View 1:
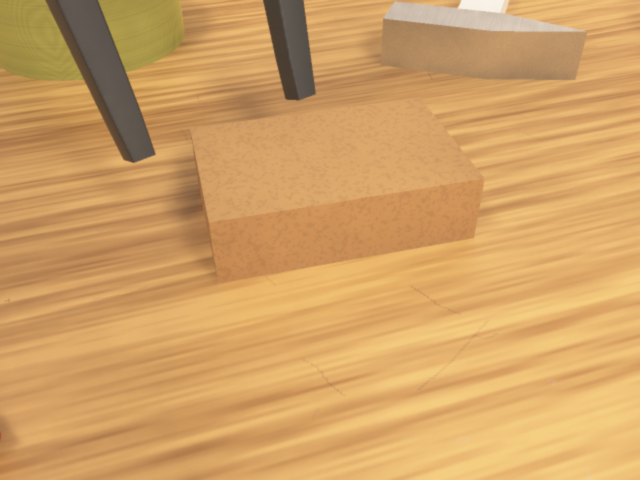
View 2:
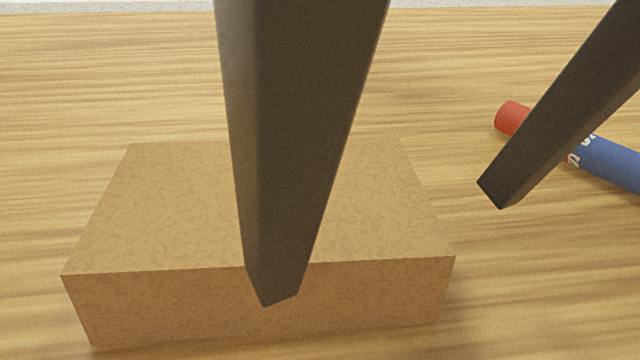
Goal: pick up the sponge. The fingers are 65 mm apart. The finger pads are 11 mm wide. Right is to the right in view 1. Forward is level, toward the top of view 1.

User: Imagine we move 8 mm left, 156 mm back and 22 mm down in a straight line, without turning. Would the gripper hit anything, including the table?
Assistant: Yes
